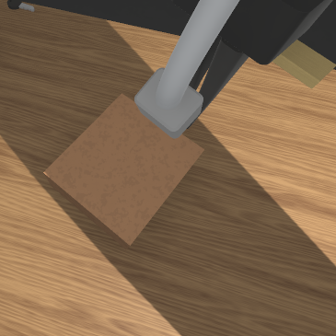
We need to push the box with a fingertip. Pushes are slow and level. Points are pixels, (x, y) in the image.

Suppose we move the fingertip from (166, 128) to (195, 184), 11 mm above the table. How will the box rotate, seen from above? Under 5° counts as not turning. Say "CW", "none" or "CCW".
CW
